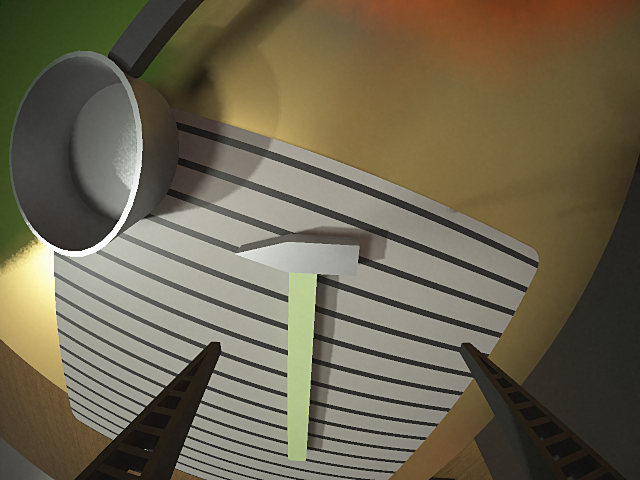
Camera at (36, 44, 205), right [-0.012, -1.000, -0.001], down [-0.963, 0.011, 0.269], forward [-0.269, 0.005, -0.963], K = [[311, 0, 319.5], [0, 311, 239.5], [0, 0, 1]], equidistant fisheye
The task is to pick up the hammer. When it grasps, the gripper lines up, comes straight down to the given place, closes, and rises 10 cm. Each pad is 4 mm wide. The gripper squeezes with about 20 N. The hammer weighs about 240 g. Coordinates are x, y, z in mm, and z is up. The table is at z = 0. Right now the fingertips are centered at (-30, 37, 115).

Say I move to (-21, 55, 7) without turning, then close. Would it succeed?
No.

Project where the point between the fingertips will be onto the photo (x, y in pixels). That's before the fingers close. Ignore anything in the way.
(305, 242)

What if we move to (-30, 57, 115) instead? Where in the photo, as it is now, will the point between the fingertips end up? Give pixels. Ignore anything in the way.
(288, 353)

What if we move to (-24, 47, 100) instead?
(314, 317)
